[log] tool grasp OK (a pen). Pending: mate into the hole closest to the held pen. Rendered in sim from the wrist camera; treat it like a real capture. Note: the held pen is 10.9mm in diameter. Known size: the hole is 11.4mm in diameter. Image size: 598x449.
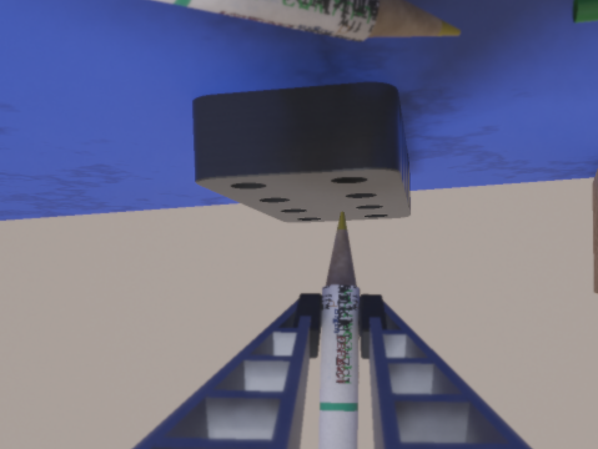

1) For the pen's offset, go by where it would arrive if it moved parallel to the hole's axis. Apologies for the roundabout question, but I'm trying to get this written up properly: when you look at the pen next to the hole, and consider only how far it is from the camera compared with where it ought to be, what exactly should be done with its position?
Move it farther from the camera
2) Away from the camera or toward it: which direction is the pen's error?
Toward the camera.
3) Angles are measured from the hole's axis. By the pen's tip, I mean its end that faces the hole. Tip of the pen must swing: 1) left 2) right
1
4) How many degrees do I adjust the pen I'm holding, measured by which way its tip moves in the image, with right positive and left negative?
-3°
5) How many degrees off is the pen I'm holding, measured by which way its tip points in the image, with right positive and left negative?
3°
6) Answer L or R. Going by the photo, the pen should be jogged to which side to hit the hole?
R
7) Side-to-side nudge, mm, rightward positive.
2.3 mm
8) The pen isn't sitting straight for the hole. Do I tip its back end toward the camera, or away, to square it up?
Away
